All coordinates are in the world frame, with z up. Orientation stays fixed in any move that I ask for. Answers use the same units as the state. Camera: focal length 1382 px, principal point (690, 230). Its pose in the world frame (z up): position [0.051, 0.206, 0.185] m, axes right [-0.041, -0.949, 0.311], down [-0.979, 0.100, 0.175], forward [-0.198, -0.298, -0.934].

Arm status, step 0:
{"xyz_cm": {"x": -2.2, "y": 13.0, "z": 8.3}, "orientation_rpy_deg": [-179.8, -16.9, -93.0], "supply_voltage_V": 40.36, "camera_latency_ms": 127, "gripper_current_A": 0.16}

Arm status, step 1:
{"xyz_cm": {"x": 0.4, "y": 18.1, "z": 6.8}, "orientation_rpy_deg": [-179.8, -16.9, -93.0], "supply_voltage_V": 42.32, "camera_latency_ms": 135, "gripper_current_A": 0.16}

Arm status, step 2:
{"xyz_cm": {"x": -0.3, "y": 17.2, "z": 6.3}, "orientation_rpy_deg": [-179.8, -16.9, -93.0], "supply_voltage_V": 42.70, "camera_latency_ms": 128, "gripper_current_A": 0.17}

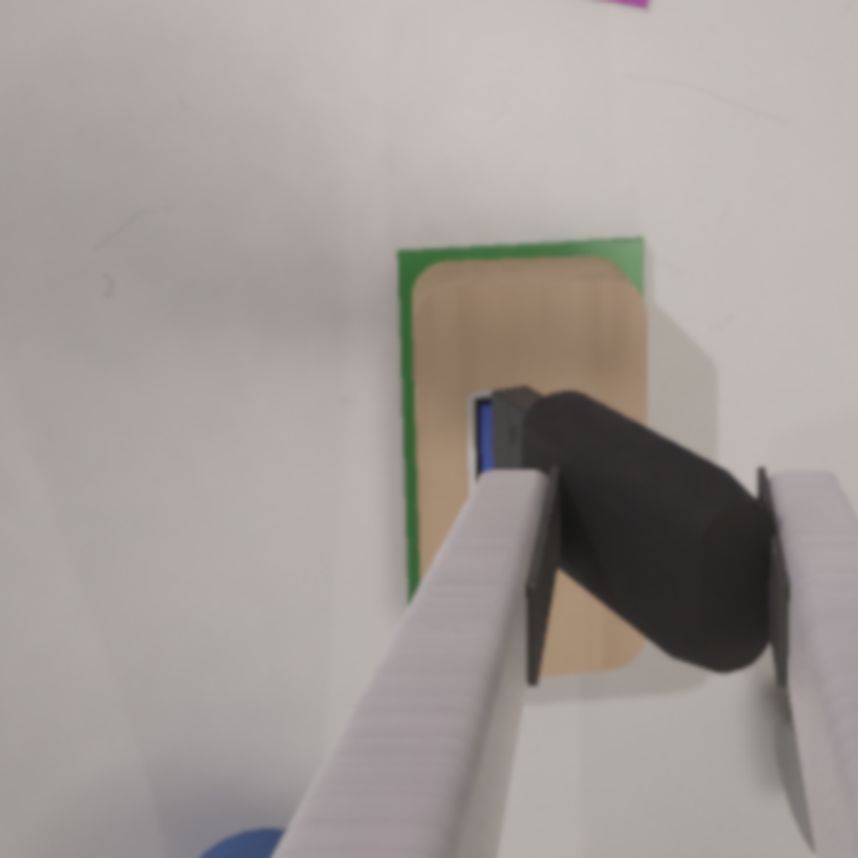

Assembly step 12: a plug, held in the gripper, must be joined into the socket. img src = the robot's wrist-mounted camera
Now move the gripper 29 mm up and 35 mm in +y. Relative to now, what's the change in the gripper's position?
{"x": 0.0, "y": 3.5, "z": 2.9}
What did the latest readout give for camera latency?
128 ms
